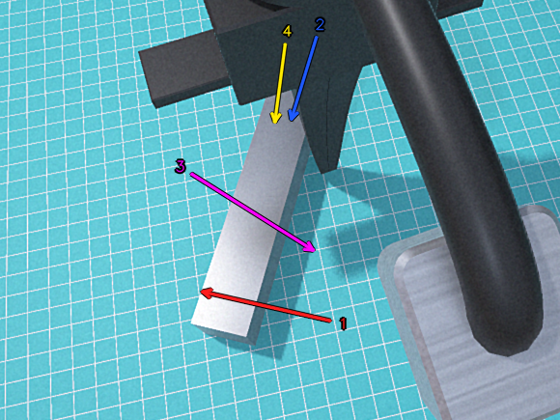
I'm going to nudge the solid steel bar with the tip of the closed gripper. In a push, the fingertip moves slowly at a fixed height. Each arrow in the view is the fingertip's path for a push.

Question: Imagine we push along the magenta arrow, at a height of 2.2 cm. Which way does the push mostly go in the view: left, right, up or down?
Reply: right

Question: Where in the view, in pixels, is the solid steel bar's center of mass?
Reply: (262, 210)

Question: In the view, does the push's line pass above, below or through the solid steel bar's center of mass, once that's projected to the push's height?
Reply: Below it

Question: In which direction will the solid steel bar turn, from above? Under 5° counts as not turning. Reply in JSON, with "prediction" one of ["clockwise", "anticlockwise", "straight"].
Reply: {"prediction": "anticlockwise"}
